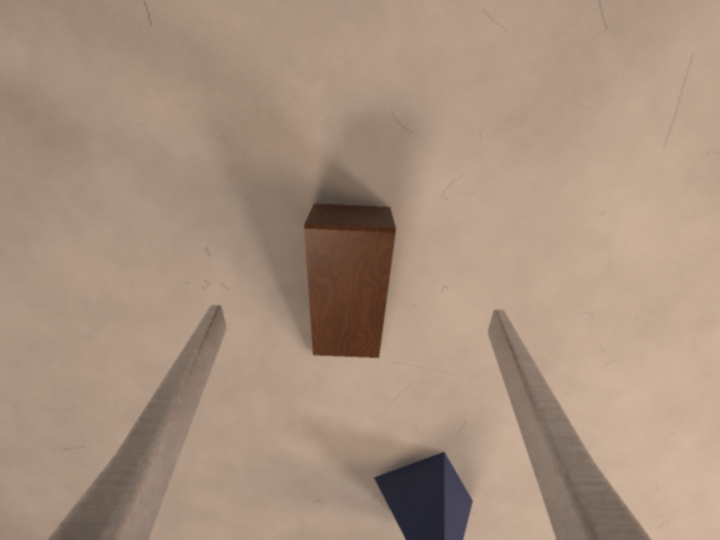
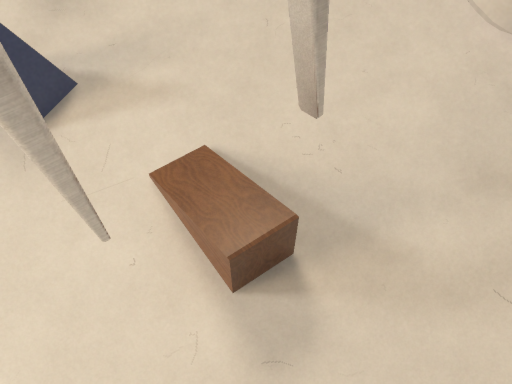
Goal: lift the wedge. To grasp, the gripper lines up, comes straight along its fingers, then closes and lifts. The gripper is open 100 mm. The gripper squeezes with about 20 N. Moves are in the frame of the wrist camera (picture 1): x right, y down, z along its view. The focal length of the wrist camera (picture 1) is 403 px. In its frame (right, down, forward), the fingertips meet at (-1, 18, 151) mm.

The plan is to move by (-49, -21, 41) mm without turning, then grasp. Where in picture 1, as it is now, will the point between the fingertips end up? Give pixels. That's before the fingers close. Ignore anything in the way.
(254, 263)

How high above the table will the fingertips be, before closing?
10 mm

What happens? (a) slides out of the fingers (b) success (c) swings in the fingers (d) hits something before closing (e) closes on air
d
